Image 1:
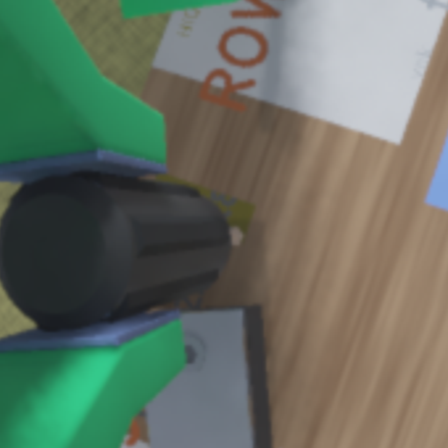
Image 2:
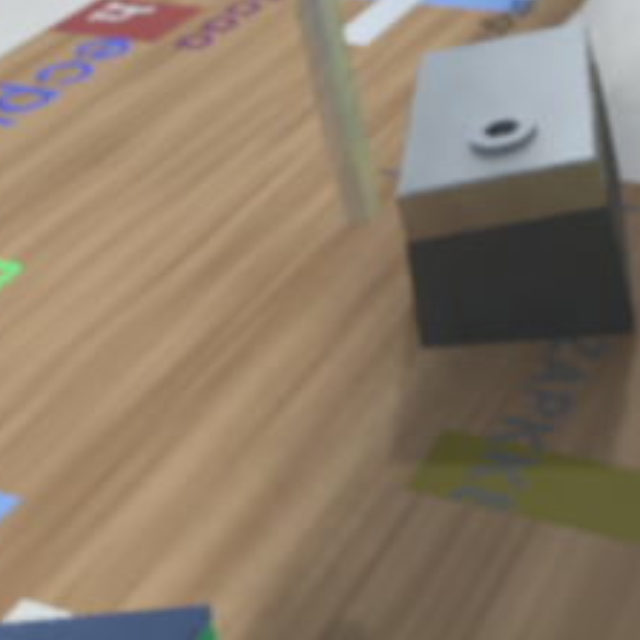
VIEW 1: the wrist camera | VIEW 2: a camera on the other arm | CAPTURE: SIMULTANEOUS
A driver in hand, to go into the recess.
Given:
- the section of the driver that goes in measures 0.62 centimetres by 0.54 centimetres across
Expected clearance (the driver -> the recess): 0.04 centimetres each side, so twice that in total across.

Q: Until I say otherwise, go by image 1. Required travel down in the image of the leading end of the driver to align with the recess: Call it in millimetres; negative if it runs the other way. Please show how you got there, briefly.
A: Tip at (233, 236), recess at (186, 354)
Gap along the axis ≈ 8.2 mm
Pushed straight in, it lands at (237, 237)
Its miss has a component of 117.6 px up in the image
Scale that way ≈ 3.14 px/mm
Offset = 117.6 / 3.14 = 37.5 mm
=> +37.5

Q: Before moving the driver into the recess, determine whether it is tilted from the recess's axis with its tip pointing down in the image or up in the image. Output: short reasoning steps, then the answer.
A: Tip at (233, 236)
50 mm back along its center line: (191, 240)
If it were straight, that would be at (205, 224)
The difference has a component of 15.6 px down in the image
At about 4.09 px/mm, that's 15.6 / 4.09 = 3.8 mm
Its back end leans asin(3.8 / 50) = 4° that way, so its tip points up in the image
=> up

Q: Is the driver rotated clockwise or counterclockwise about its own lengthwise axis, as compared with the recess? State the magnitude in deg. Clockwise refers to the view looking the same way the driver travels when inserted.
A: Hard to tell from this view: probably between 24° clockwise and 9° counterclockwise. I'd look again from closer, or from another side.

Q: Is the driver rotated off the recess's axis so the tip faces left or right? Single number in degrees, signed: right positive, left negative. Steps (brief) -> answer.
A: Tip at (233, 236)
50 mm back along its center line: (191, 240)
If it were straight, that would be at (205, 224)
The difference has a component of 13.9 px left
At about 3.98 px/mm, that's 13.9 / 3.98 = 3.5 mm
Its back end leans asin(3.5 / 50) = 4° that way, so its tip points right
=> +4
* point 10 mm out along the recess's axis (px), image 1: (180, 357)
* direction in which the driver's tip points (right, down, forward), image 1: [0.00, -0.02, 1.00]
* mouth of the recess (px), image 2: (501, 128)
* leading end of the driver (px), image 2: (360, 216)
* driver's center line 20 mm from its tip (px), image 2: (335, 94)
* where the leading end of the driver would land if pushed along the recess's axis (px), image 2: (374, 261)

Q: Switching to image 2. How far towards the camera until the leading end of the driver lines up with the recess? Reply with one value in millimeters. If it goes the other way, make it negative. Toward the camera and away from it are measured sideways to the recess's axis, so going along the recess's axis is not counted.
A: -31.9

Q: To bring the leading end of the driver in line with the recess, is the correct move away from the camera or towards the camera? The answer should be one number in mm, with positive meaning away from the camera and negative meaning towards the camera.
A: +31.9
